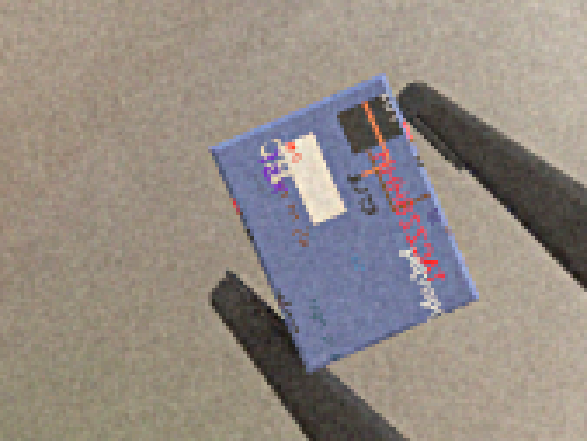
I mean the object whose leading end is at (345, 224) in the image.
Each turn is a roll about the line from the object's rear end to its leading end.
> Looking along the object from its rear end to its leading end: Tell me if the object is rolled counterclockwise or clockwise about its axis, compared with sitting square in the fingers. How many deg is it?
counterclockwise, 22.7 degrees

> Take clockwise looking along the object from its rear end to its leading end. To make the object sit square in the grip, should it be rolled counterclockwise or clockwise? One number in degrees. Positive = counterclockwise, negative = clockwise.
-22.7

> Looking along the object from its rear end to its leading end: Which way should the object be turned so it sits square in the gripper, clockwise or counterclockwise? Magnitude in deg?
clockwise, 22.7 degrees

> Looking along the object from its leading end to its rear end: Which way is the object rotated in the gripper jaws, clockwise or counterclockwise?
clockwise
